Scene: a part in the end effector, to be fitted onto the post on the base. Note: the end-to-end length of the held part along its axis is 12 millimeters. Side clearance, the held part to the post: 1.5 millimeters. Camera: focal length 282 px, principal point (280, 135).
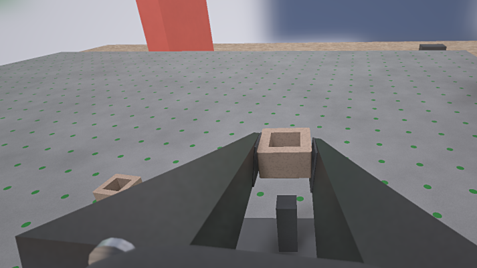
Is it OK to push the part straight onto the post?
Yes. It's lined up and straight, so push it straight on.

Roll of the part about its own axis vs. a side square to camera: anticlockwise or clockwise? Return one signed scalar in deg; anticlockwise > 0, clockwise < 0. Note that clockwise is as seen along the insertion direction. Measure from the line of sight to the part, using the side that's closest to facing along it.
-3.5
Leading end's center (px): (286, 164)
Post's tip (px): (286, 201)
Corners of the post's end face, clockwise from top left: (277, 195), (296, 195), (296, 208), (275, 208)
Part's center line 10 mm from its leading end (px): (285, 143)
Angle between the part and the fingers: 79.5 degrees
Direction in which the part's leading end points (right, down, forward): [0.05, 0.89, 0.46]
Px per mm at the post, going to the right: 2.1
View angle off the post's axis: 49.3 degrees
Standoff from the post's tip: 21.6 mm
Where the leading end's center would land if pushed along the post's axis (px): (288, 203)
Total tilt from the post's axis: 0.2 degrees
